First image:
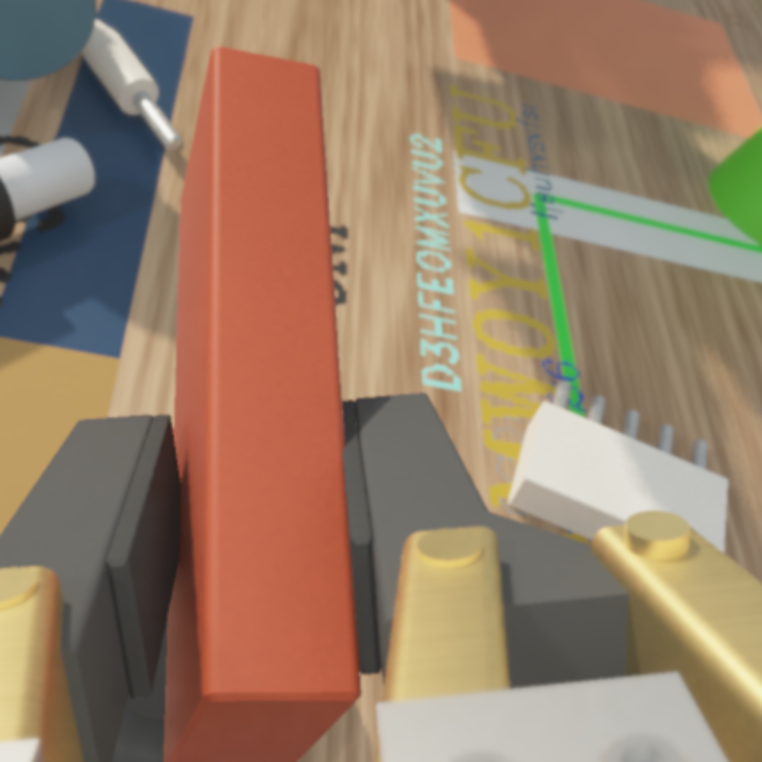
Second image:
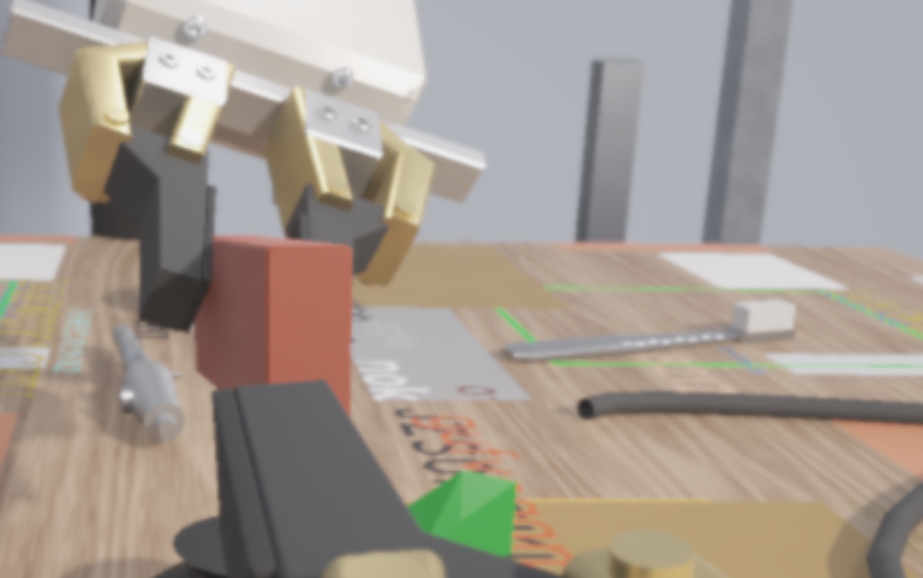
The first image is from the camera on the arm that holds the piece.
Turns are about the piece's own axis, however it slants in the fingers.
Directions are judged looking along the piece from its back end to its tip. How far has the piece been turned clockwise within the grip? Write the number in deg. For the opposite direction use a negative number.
17
